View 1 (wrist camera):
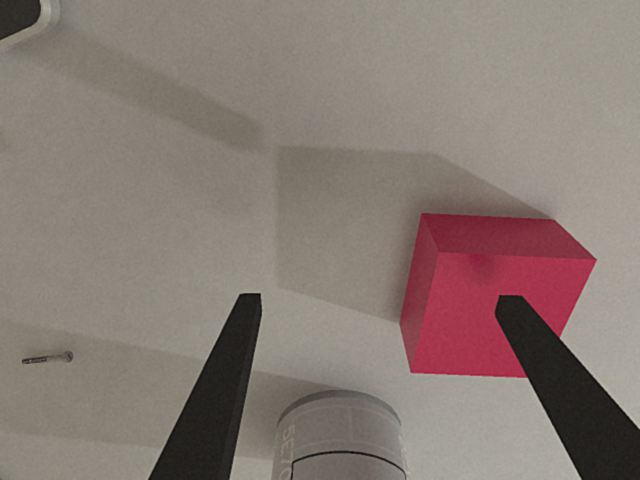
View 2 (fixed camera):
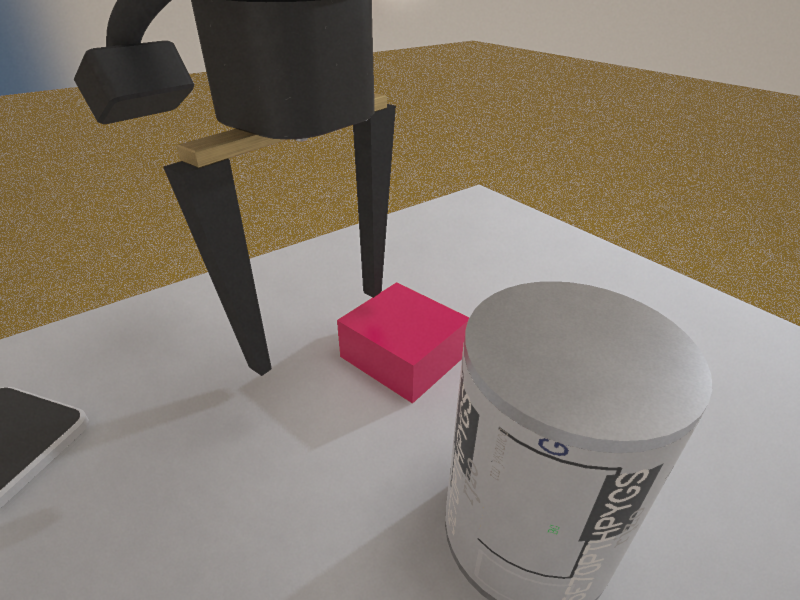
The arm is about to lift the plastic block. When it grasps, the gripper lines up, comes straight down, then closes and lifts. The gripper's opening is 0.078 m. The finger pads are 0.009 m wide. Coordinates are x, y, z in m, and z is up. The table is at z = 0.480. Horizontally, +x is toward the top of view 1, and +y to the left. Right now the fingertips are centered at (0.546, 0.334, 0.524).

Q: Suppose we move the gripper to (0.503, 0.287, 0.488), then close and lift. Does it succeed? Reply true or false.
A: true

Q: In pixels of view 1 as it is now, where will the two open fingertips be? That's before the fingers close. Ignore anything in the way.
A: (381, 327) and (551, 328)

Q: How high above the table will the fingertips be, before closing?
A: 0.008 m

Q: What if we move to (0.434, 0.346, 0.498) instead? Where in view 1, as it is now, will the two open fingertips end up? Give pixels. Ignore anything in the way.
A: (261, 436) and (408, 437)

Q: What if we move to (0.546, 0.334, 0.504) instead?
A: (268, 267) and (477, 269)
